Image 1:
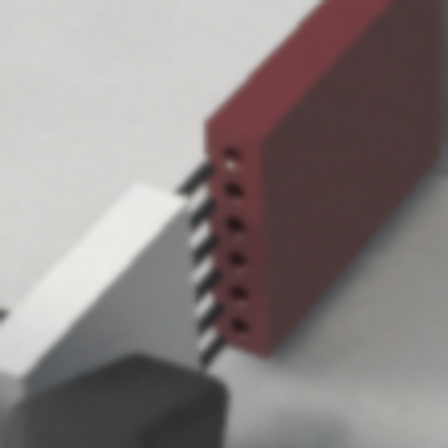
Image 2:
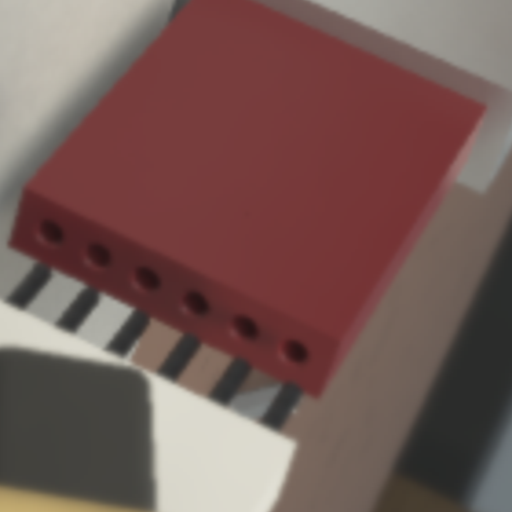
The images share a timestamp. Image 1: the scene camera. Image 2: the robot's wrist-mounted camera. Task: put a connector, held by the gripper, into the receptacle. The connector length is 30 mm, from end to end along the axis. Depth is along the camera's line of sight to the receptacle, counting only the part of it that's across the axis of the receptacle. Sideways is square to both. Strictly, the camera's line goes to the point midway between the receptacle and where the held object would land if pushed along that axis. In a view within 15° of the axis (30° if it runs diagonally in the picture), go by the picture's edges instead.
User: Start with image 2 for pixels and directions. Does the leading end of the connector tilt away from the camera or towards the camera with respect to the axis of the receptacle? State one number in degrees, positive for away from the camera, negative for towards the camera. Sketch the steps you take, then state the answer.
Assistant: If it were straight, the connector would be seen about 41° from end-on
It's seen about 41° from end-on
Its tail end leans 41 - 41 = 0°
Answer: 0
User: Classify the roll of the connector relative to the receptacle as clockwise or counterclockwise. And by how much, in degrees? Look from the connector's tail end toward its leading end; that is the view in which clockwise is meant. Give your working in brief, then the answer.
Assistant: Across its leading end, its midline runs from (35, 269) to (299, 393)
Matched to the receptacle, that would run from (36, 266) to (298, 396)
So it's rolled about 1° counterclockwise
Answer: 1 degree counterclockwise
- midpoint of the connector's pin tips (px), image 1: (214, 256)
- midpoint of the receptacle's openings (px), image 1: (236, 244)
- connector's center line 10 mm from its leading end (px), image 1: (150, 327)
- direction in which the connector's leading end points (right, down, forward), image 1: [0.38, -0.57, 0.73]
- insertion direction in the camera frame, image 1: [0.38, -0.57, 0.73]
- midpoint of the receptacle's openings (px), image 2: (169, 292)
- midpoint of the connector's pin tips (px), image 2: (165, 330)
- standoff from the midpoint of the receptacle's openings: 3.5 mm
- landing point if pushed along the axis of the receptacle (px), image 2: (186, 301)
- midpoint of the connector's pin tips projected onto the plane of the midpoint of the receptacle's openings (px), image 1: (236, 232)
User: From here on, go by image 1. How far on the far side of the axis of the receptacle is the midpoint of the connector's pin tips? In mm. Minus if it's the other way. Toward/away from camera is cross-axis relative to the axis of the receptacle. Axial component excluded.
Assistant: -1.1
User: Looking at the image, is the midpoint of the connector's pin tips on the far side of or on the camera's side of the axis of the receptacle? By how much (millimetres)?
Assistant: 1.1 mm to the camera's side
